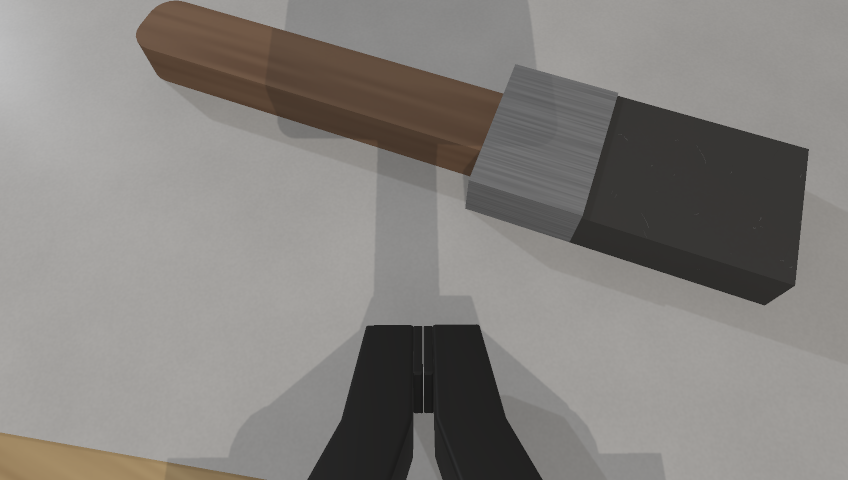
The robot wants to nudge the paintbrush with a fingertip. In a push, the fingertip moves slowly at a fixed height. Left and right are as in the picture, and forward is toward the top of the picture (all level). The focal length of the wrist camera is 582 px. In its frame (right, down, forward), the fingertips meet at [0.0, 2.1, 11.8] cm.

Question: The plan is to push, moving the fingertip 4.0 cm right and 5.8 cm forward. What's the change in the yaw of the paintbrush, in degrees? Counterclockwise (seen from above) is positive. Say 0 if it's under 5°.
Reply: 23

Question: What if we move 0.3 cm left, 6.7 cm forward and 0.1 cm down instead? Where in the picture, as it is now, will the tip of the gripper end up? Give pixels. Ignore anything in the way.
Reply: [411, 89]
